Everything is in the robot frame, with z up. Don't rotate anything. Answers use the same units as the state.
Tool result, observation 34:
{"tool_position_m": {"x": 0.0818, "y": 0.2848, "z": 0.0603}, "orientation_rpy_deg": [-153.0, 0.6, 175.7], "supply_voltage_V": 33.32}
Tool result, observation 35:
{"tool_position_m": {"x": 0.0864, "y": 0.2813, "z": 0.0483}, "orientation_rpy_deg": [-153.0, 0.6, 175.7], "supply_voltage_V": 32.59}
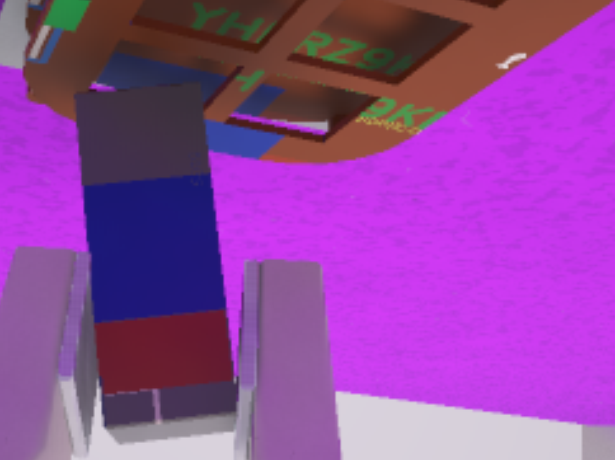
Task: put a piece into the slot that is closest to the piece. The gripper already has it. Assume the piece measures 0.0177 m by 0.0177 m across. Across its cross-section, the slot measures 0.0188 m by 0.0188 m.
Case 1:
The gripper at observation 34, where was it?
{"x": 0.0818, "y": 0.2848, "z": 0.0603}
